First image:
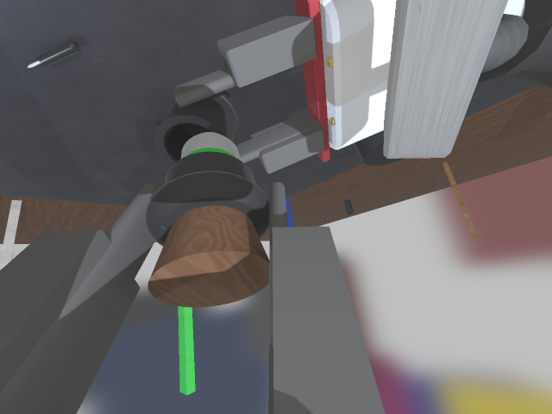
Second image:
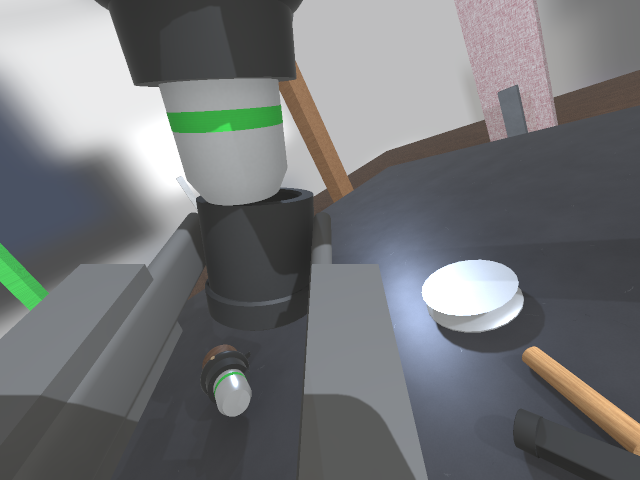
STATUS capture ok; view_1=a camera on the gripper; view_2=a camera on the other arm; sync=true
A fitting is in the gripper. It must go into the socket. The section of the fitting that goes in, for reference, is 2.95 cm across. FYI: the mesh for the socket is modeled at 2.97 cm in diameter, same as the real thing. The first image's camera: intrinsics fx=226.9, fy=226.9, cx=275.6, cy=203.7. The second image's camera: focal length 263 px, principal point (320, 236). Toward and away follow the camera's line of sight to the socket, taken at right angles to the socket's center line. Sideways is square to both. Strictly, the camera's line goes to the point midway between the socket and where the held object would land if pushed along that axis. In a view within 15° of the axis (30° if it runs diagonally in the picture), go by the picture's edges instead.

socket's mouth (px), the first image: (194, 149)
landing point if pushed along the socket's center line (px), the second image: (243, 199)
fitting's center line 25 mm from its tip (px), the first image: (212, 181)

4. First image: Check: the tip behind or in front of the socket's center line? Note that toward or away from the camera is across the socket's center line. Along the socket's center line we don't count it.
in front

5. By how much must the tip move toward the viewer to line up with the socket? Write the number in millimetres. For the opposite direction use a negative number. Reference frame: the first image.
-5
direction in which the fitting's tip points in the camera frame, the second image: [0.05, 0.88, 0.48]
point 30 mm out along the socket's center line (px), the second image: (249, 100)

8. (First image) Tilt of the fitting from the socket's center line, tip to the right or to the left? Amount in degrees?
left, 9°

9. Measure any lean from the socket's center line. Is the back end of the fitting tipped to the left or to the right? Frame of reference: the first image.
right
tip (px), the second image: (242, 191)
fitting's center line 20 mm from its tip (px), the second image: (229, 123)
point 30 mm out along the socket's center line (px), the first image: (179, 186)
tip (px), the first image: (211, 151)
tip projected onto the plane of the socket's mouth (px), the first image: (212, 148)

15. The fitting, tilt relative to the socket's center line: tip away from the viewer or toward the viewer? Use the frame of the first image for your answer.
away

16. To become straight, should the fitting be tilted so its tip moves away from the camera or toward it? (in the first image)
It should be tilted so its tip moves toward the camera.
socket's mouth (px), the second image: (257, 194)

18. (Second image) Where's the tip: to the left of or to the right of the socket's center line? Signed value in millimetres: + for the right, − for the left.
-5

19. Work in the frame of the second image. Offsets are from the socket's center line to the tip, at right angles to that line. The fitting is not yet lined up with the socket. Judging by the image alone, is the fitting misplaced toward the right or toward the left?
Toward the left

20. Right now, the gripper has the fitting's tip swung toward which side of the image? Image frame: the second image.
Right

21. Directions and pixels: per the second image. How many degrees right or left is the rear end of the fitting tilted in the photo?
5° left.

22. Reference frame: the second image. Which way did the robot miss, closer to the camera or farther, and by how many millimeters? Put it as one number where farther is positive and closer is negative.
-9 mm

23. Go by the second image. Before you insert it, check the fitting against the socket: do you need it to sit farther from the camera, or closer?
Farther
